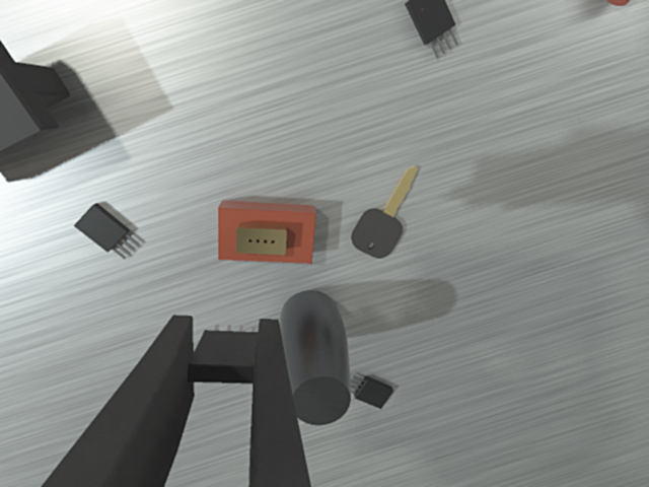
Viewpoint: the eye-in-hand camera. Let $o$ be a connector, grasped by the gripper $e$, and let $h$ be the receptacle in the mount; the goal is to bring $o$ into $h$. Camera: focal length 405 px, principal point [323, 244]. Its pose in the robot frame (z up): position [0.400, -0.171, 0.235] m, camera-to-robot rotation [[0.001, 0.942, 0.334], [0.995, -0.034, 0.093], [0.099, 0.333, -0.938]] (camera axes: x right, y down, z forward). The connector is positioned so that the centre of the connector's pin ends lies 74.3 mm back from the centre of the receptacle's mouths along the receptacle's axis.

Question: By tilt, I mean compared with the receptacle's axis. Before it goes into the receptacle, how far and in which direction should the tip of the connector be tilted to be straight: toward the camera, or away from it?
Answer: 8° toward the camera
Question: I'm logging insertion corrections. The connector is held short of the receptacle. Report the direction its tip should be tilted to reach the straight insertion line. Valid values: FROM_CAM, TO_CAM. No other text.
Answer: TO_CAM
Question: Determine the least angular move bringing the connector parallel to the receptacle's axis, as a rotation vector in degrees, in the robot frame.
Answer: [0, 9, 0]
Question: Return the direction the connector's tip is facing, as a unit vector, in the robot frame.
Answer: [0.15, 0.00, -0.99]
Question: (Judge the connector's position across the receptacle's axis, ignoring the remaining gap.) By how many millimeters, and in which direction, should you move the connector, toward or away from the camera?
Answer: 2 mm toward the camera
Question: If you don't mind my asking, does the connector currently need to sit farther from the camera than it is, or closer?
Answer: closer
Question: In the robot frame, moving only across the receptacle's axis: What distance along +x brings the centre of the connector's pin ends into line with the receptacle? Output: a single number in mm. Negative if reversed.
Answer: -1
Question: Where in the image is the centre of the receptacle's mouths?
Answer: [261, 241]
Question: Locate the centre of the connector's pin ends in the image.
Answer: [235, 327]
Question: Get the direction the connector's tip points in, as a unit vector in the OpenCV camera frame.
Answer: [-0.09, -0.19, 0.98]
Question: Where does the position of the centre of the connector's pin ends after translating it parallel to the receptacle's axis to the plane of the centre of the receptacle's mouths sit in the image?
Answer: [252, 243]
